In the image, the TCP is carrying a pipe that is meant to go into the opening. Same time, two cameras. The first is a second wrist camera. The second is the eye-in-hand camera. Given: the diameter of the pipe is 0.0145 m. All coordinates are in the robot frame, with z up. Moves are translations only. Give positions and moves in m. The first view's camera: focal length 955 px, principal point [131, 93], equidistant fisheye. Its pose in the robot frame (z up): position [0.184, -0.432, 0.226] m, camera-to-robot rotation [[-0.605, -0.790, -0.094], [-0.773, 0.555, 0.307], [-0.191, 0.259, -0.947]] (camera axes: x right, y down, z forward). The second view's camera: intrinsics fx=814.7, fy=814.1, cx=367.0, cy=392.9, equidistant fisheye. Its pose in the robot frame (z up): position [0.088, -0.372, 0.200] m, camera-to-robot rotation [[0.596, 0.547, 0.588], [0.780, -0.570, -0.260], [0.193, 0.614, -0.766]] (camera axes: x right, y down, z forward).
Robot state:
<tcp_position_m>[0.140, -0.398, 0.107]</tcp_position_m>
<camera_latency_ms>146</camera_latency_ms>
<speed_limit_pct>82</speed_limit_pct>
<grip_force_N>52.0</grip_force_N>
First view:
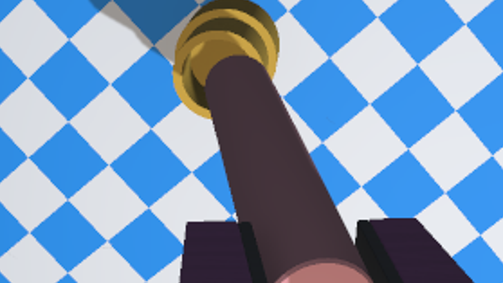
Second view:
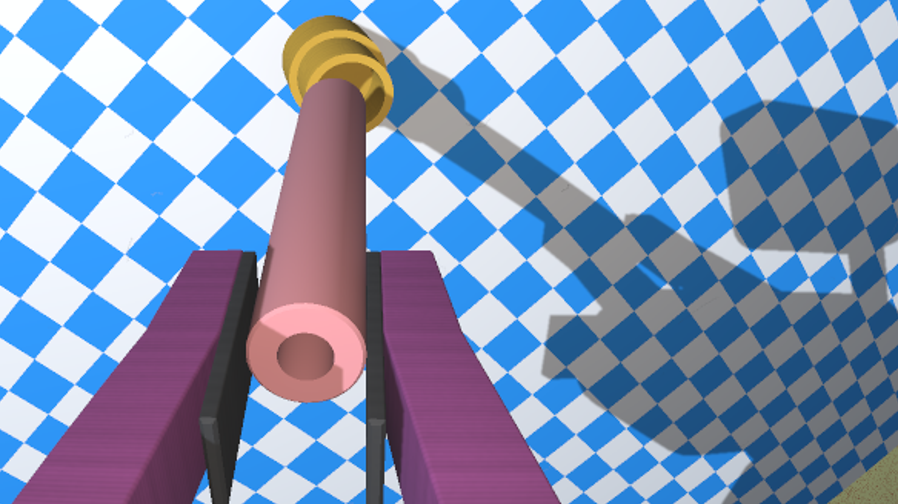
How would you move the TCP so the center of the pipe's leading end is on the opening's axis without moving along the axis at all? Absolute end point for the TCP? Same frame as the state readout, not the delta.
[0.143, -0.394, 0.107]

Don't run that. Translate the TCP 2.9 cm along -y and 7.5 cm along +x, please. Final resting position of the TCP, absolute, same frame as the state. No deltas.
[0.215, -0.427, 0.107]
